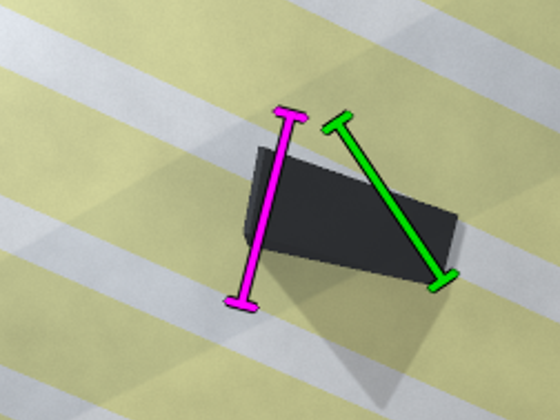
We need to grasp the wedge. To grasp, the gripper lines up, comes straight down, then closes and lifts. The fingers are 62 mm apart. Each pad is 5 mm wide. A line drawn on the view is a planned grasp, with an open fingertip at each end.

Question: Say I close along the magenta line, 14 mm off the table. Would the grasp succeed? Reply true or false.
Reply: true
